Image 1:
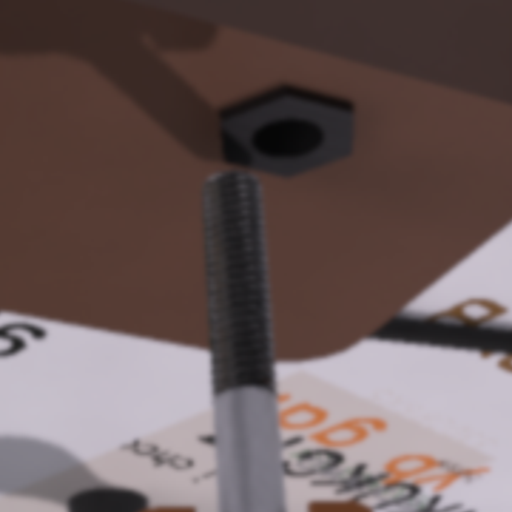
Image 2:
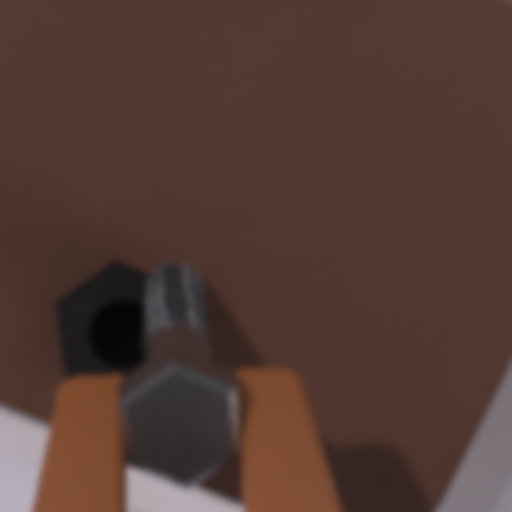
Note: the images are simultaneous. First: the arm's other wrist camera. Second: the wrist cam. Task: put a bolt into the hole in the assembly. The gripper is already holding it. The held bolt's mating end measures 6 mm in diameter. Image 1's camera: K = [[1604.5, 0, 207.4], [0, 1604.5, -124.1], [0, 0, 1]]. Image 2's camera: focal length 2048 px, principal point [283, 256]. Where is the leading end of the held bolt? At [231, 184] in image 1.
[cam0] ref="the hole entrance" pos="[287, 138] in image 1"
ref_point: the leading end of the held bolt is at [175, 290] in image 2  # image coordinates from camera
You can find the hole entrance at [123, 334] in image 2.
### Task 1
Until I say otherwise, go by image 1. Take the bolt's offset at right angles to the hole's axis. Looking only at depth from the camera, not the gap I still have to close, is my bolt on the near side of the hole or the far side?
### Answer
It's on the far side.

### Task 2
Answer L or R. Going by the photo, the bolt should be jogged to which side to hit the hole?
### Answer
R
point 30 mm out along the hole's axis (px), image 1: [316, 443]
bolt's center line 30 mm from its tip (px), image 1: [251, 490]
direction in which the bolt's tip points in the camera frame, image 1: [-0.05, -0.74, 0.67]
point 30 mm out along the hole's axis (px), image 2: [117, 425]
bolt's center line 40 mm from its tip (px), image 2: [180, 417]
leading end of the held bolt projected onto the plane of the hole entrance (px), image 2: [175, 285]
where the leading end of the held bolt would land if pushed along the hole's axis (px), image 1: [230, 166]
